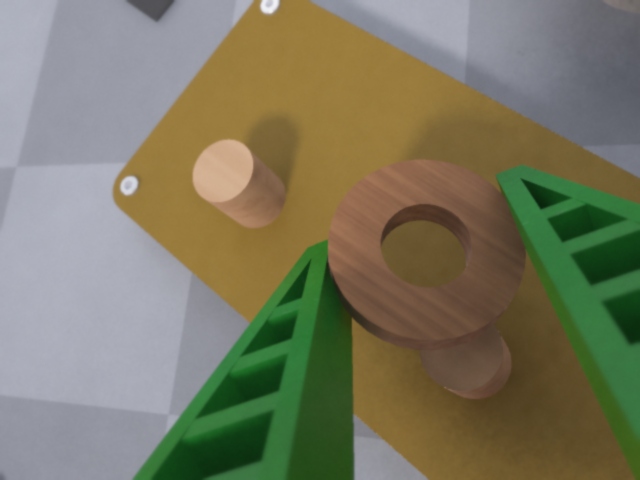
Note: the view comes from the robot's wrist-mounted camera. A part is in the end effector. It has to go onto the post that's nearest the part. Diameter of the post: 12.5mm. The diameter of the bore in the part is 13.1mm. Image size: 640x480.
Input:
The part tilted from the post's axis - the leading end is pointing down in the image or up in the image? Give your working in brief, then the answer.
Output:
Leading end at (422, 259)
10 mm back along its center line: (429, 231)
If it were straight, that would be at (407, 240)
The difference has a component of 7.6 px up in the image
At about 6.92 px/mm, that's 7.6 / 6.92 = 1.1 mm
Its rear end leans asin(1.1 / 10) = 6° that way, so its leading end points down in the image
Final answer: Down

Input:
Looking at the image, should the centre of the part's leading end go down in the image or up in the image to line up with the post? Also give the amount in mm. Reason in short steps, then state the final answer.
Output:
Leading end at (422, 259), post at (460, 348)
Gap along the axis ≈ 5.5 mm
Pushed straight on, it lands at (429, 268)
Its miss has a component of 82.2 px up in the image
Scale that way ≈ 6.38 px/mm
Offset = 82.2 / 6.38 = 12.9 mm
Final answer: 12.9 mm down

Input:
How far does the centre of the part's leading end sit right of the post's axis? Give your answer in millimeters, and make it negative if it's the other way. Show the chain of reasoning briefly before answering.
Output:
Leading end at (422, 259), post at (460, 348)
Gap along the axis ≈ 5.5 mm
Pushed straight on, it lands at (429, 268)
Its miss has a component of 26.7 px left
Scale that way ≈ 6.5 px/mm
Offset = 26.7 / 6.5 = 4.1 mm
Final answer: -4.1

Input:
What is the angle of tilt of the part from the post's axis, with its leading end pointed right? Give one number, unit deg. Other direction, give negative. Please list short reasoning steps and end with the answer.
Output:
Leading end at (422, 259)
10 mm back along its center line: (429, 231)
If it were straight, that would be at (407, 240)
The difference has a component of 21.3 px right
At about 7.22 px/mm, that's 21.3 / 7.22 = 3.0 mm
Its rear end leans asin(3.0 / 10) = 17° that way, so its leading end points left
Final answer: -17

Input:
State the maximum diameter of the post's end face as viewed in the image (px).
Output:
84

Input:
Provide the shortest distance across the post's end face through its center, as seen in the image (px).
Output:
82

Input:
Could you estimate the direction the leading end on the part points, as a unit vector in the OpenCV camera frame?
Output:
[0.04, 0.41, 0.91]

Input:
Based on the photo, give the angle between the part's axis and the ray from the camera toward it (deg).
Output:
23

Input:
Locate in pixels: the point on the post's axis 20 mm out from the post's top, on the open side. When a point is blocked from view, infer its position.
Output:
(436, 325)

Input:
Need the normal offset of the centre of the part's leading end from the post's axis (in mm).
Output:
13.5
